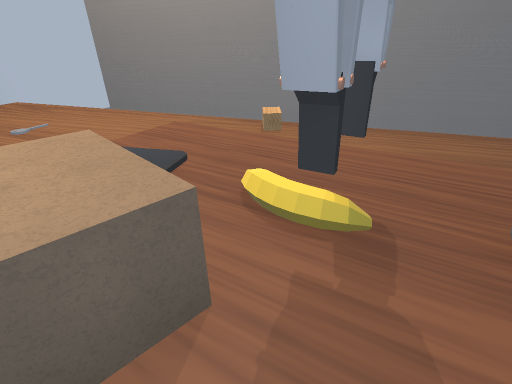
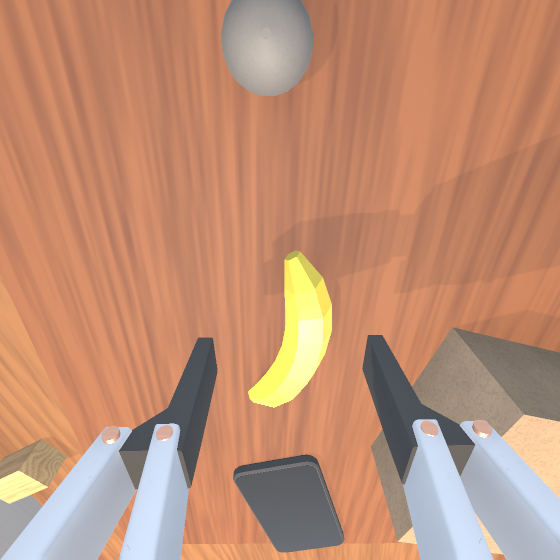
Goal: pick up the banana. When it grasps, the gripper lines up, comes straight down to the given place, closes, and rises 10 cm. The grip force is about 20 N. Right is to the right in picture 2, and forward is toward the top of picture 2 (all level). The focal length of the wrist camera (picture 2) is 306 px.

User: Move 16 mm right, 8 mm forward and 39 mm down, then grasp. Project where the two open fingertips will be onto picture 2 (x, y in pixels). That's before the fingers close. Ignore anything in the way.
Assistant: (257, 291) and (378, 289)

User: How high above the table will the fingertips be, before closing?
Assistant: 8 mm

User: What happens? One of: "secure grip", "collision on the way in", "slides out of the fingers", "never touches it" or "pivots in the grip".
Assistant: secure grip

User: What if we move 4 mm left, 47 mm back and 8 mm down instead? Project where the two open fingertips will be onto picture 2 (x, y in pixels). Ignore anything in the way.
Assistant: (220, 413) and (342, 411)

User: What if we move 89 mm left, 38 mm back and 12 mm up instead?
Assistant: (20, 439) and (162, 436)

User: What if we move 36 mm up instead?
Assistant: (196, 433) and (393, 430)

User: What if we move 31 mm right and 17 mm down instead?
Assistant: (285, 329) and (419, 327)
